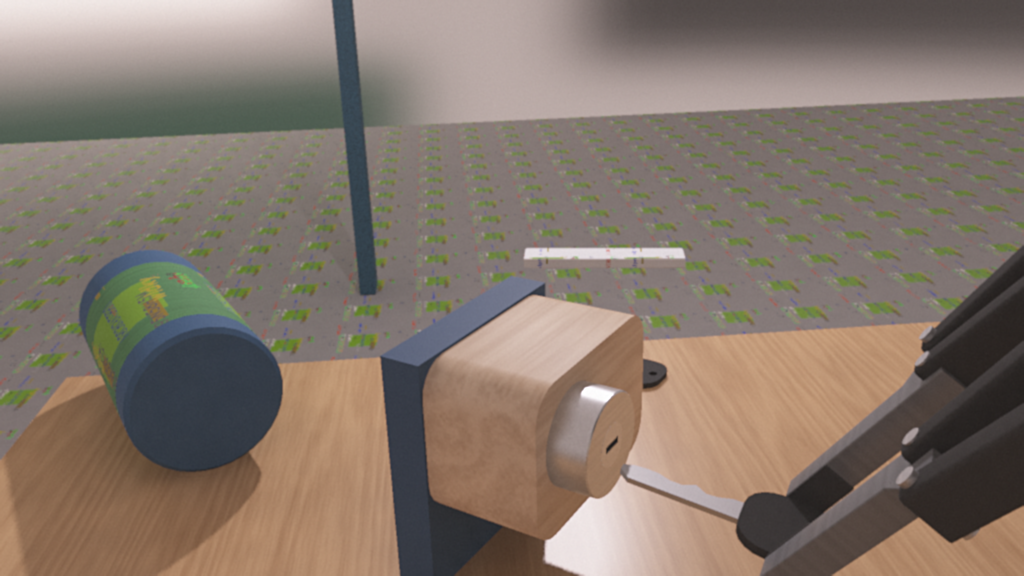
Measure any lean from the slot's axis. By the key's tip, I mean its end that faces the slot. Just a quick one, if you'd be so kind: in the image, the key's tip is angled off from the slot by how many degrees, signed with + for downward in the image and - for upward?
-4°
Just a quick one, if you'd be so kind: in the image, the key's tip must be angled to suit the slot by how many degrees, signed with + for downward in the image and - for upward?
+4°
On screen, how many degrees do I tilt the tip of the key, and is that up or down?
4°, down
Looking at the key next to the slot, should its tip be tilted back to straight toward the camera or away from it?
Its tip should be tilted back away from the camera.
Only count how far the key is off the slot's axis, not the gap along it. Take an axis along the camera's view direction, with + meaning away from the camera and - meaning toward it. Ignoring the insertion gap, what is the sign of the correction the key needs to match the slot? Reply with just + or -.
+
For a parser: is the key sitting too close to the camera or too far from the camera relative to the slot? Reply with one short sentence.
It is too close to the camera.
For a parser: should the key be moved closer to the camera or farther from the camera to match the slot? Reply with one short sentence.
It should be moved farther from the camera.
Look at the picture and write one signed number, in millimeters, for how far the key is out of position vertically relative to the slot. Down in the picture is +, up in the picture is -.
+5.5 mm
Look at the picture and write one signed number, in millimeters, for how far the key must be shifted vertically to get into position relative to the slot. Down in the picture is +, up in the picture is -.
-5.5 mm
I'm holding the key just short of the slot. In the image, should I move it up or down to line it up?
up
